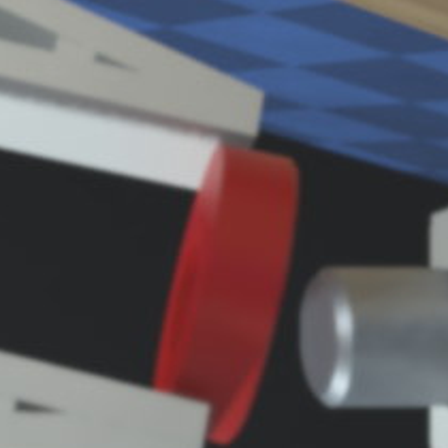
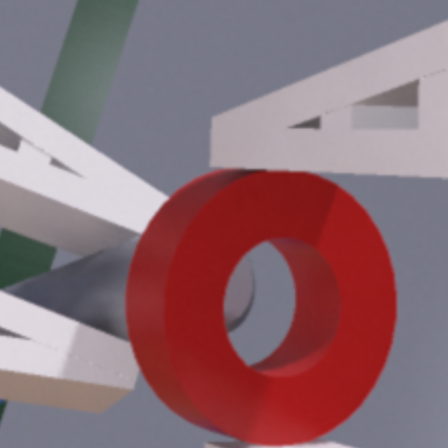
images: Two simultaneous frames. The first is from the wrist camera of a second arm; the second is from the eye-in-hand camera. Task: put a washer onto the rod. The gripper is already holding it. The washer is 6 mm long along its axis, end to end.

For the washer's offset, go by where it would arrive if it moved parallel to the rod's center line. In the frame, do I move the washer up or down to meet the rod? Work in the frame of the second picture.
up
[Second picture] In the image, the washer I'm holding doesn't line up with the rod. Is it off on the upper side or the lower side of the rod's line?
lower
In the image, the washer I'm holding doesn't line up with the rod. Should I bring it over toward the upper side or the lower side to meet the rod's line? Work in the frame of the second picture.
upper
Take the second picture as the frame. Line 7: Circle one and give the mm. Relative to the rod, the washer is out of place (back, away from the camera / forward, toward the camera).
Forward, toward the camera, 0.9 mm
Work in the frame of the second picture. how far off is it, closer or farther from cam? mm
closer, 0.9 mm
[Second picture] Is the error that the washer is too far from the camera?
No
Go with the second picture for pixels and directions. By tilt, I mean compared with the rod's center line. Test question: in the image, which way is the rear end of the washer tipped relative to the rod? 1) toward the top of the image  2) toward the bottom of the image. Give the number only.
2
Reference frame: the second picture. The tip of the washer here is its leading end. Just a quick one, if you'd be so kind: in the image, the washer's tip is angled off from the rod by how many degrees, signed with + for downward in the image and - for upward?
-15.8°
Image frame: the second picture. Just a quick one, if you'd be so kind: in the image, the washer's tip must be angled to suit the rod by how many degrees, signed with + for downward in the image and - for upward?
+15.8°
